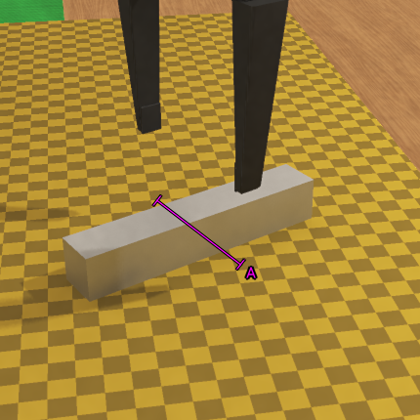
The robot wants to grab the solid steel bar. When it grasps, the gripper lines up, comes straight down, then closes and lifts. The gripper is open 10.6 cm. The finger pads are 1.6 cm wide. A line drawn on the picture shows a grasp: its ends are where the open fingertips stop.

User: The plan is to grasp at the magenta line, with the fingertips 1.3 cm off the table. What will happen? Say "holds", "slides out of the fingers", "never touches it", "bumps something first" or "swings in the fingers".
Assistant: holds
